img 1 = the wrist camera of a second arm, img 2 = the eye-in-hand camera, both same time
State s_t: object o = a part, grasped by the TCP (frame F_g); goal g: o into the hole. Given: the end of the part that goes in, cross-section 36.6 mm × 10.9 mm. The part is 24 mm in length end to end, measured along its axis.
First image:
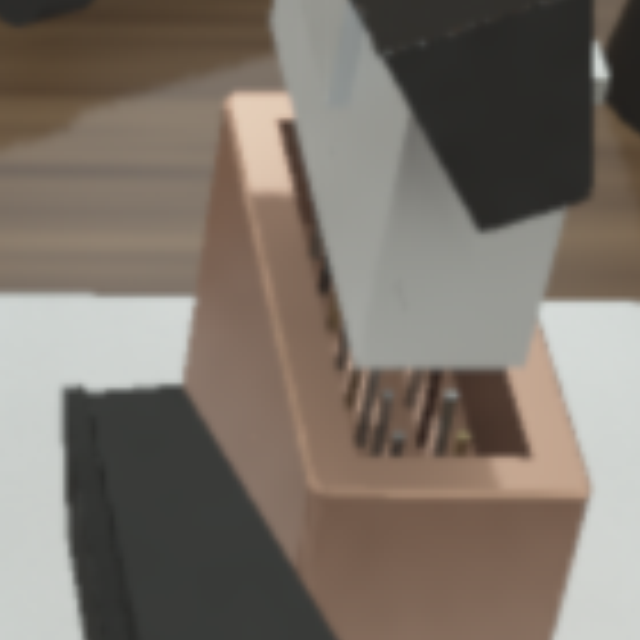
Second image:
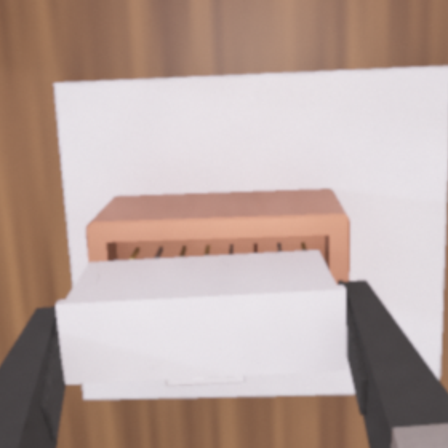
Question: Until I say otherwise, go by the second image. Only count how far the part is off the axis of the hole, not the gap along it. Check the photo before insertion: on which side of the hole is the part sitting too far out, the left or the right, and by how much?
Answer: The left, 2 mm

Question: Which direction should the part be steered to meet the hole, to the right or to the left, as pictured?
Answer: It should be steered to the right.

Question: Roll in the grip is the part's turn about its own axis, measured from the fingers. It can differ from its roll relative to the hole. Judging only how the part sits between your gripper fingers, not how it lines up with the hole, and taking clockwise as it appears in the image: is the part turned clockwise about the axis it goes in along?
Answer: Yes

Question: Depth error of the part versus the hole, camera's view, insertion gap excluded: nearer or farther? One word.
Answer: farther

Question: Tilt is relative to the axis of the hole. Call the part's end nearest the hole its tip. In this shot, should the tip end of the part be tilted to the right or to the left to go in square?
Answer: It should be tilted to the right.

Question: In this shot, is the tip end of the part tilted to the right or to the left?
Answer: It's tilted to the left.
